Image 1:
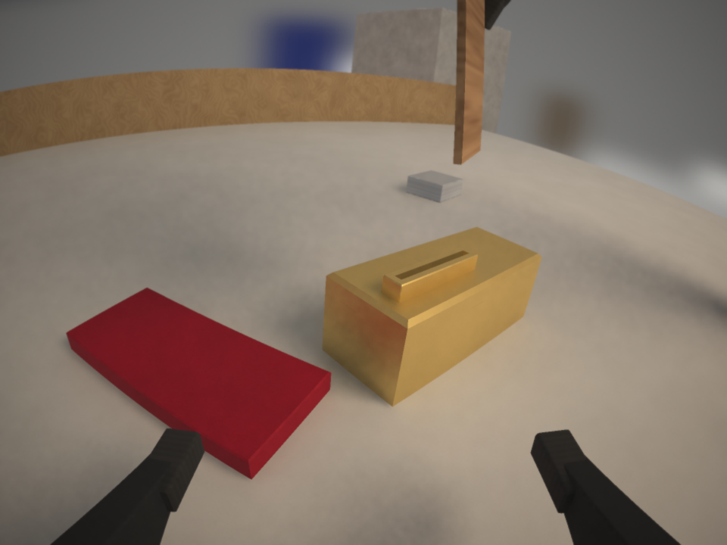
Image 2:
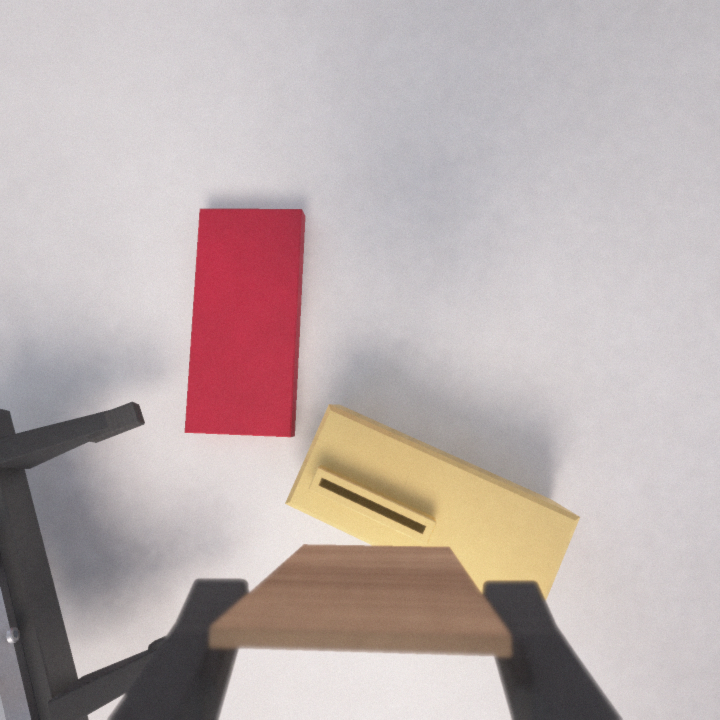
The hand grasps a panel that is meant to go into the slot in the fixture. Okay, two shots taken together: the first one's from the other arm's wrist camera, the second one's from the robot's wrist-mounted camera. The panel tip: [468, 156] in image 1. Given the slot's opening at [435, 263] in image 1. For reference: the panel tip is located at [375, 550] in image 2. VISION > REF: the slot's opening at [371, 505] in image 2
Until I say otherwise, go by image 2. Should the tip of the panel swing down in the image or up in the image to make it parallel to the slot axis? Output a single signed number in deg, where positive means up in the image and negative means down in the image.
6
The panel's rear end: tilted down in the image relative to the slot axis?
no
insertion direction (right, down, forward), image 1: [-0.09, 0.88, 0.46]
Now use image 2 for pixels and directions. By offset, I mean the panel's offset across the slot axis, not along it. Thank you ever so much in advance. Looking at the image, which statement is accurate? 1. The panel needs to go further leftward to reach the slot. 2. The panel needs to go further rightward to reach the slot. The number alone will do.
1
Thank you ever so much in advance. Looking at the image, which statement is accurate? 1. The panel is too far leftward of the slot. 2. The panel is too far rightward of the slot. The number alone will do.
2
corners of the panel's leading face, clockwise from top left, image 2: [303, 544], [449, 546], [449, 556], [303, 553]
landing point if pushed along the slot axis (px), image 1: [448, 263]
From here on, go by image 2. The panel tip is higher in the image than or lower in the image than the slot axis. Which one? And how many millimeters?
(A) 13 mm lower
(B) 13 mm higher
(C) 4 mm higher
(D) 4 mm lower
D
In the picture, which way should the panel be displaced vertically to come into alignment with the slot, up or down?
Up
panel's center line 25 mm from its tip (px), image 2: [372, 569]
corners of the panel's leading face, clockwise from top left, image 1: [453, 164], [473, 150], [480, 151], [461, 165]
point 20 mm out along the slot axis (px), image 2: [368, 518]
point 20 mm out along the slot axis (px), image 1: [444, 211]
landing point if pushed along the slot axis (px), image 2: [381, 518]
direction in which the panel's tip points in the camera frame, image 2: [0.06, 0.20, 0.98]
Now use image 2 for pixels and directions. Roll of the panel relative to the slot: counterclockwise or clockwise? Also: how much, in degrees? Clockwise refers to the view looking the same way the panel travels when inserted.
24° counterclockwise
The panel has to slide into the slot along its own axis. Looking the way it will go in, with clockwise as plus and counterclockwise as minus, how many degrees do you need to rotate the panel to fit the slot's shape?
+24°
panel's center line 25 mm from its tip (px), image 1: [471, 82]
